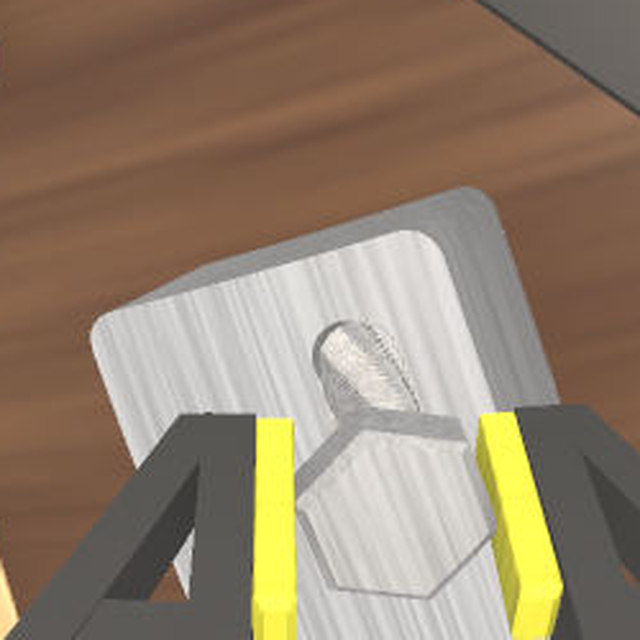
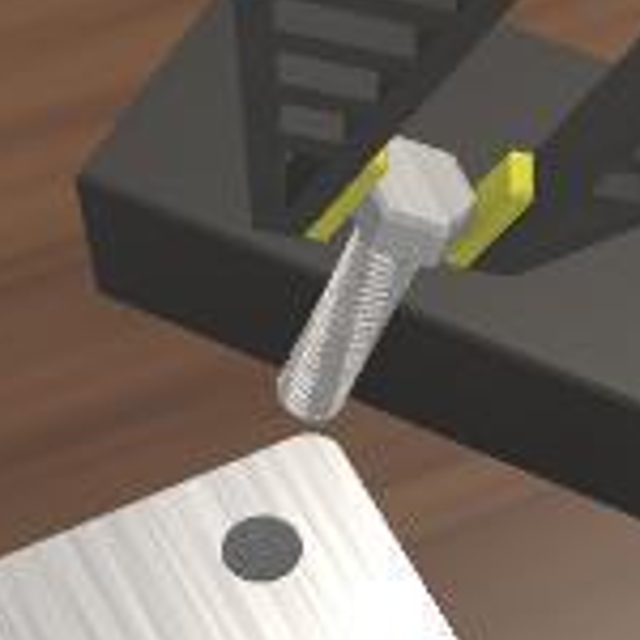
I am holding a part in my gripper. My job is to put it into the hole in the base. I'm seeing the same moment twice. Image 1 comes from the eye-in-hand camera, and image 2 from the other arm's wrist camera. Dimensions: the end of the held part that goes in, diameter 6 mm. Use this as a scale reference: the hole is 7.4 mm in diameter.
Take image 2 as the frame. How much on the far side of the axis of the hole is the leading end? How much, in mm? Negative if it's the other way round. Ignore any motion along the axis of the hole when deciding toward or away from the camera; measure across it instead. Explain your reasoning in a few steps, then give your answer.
Image 2: leading end at (307, 396), hole at (261, 548)
Image 1: leading end at (359, 356), hole at (351, 360)
Let g be the gap along the axis, d the offset away from image 2's camera, and s the offset to the right in image 2
s ≈ 5.7 mm
In image 2 it looks 12.6 mm out along the axis: 0.57 g + 0.82 d - 0.02 s = 12.6
In image 1 it looks -0.6 mm out along the axis: 0.45 g - 0.64 d - 0.62 s = -0.6
Solving: g = 14.4 mm, d = 5.5 mm
Final answer: 5.5

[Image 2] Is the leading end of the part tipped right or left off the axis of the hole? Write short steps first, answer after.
Leading end at (307, 396)
20 mm back along its center line: (387, 246)
If it were straight, that would be at (290, 246)
The difference has a component of 96.7 px right
At about 12.33 px/mm, that's 96.7 / 12.33 = 7.8 mm
Its tail end leans asin(7.8 / 20) = 23° that way, so its leading end points left
Final answer: left

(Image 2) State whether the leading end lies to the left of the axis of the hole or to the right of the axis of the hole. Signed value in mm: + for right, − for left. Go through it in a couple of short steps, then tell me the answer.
Leading end at (307, 396), hole at (261, 548)
Gap along the axis ≈ 14.3 mm
Pushed straight in, it lands at (318, 491)
Its miss has a component of 63.0 px right
Scale that way ≈ 11.0 px/mm
Offset = 63.0 / 11.0 = 5.7 mm
Final answer: 5.7

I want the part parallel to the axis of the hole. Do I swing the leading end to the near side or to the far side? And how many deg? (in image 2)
far side, 1 degree

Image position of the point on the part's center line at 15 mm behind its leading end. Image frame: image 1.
(377, 431)

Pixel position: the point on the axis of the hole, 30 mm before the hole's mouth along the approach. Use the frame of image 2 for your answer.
(231, 341)

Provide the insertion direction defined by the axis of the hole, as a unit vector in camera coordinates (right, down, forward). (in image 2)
[0.00, 0.46, 0.89]

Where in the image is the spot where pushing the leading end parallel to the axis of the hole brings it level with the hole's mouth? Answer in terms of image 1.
(413, 305)

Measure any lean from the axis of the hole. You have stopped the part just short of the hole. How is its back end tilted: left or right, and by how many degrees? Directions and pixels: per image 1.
Right, 23°

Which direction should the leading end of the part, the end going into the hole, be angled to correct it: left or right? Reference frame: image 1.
right

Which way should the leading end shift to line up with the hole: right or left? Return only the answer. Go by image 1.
left
